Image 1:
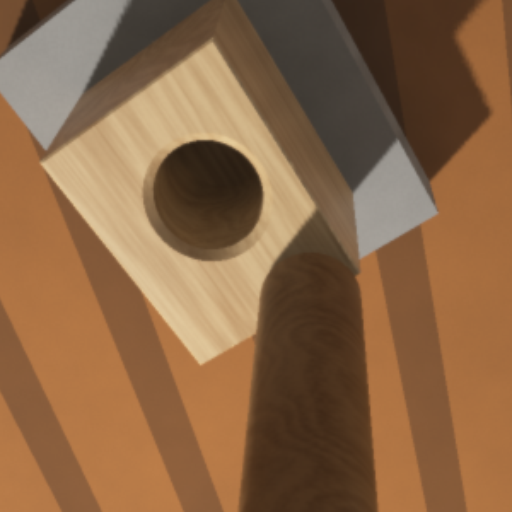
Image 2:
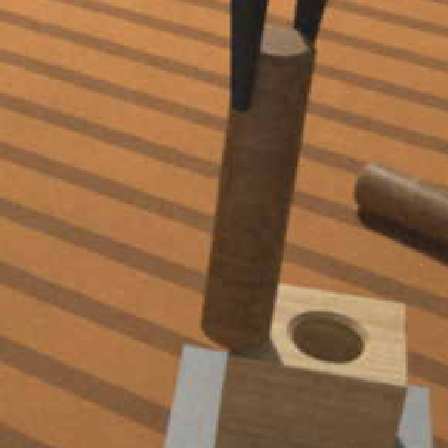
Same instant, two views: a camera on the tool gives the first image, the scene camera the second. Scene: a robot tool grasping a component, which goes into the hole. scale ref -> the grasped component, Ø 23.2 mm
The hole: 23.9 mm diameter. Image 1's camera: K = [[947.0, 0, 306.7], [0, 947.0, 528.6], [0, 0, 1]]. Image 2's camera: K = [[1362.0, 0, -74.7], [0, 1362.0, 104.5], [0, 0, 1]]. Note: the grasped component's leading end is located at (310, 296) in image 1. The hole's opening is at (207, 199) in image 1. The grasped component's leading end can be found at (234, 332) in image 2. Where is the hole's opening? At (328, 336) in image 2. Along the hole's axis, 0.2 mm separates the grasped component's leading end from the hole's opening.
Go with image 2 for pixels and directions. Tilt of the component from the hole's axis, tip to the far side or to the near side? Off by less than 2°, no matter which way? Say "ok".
ok
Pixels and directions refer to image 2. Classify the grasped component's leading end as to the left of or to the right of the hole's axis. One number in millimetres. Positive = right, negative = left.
-30
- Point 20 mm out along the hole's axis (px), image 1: (199, 237)
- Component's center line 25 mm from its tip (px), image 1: (310, 351)
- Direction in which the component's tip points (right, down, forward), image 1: [0.01, -0.64, 0.77]
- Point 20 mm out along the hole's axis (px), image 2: (337, 288)
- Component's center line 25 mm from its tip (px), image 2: (243, 272)
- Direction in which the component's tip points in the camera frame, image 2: [0.00, 0.87, 0.50]
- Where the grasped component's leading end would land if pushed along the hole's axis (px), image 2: (234, 332)
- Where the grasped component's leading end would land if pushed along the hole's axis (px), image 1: (310, 296)
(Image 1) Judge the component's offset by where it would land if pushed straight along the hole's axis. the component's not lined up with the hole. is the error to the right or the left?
to the right
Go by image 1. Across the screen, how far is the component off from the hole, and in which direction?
25 mm to the right
